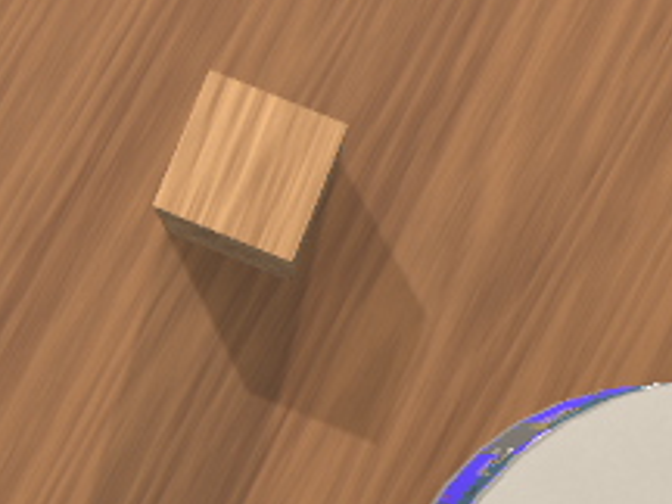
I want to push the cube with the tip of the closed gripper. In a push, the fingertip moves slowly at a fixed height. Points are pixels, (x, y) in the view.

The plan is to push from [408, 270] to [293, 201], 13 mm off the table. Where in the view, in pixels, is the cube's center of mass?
[251, 180]

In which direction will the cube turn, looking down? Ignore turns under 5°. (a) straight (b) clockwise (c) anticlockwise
a
